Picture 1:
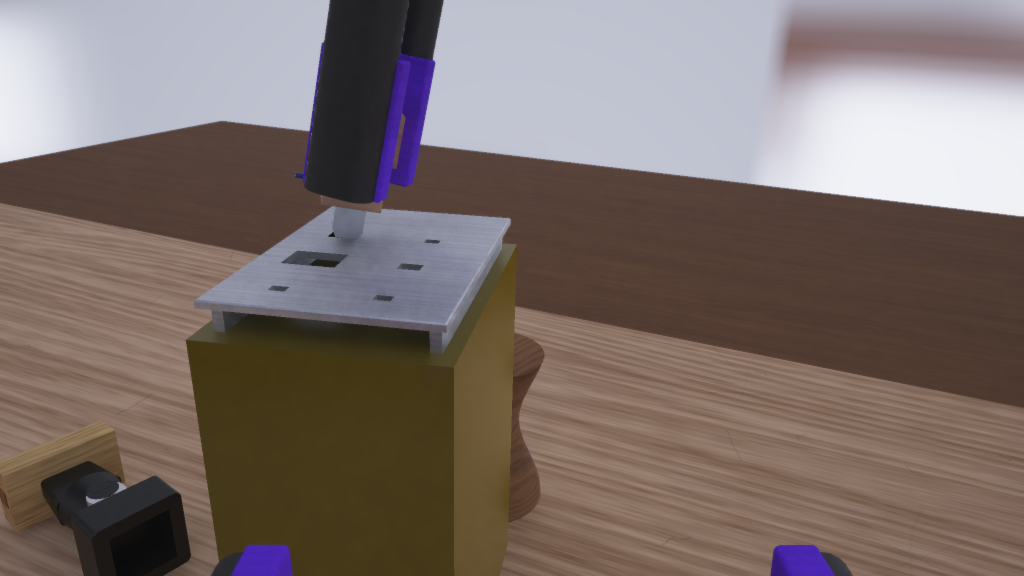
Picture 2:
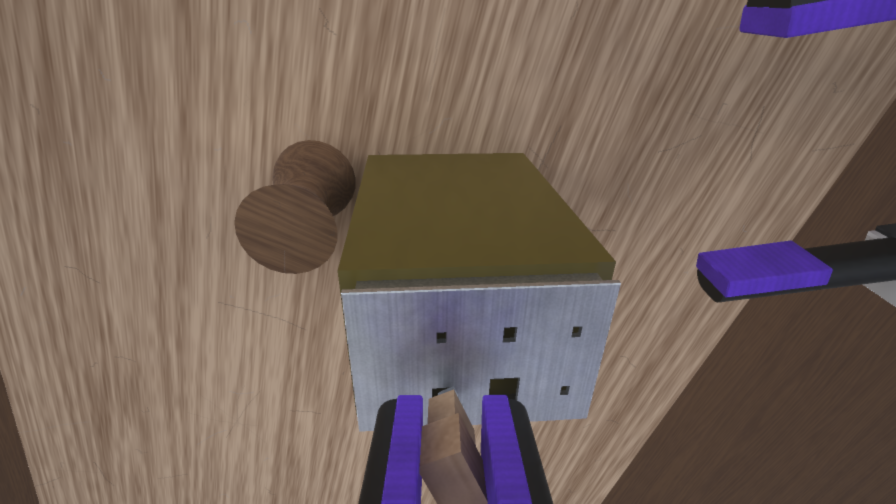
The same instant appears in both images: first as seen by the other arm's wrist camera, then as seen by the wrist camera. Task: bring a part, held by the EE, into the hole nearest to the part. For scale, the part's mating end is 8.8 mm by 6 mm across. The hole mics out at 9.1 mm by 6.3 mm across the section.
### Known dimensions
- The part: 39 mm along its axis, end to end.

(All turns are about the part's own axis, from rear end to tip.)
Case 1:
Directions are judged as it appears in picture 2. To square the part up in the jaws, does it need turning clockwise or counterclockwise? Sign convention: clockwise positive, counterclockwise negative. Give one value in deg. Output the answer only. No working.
+24
